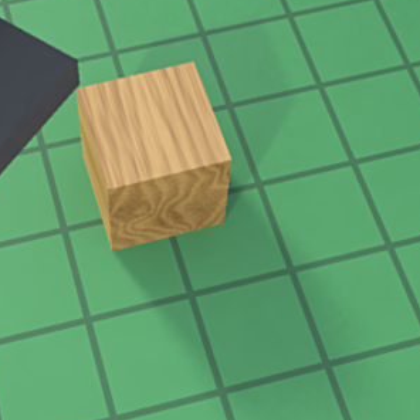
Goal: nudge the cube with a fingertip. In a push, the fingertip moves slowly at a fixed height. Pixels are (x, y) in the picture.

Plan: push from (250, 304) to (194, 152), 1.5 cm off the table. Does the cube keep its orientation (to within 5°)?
No
